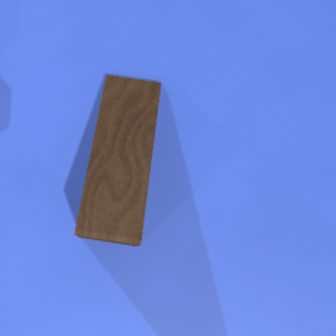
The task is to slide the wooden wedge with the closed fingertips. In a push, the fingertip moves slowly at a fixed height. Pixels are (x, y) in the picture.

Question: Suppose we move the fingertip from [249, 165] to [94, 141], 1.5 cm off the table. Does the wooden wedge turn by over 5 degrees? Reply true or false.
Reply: true
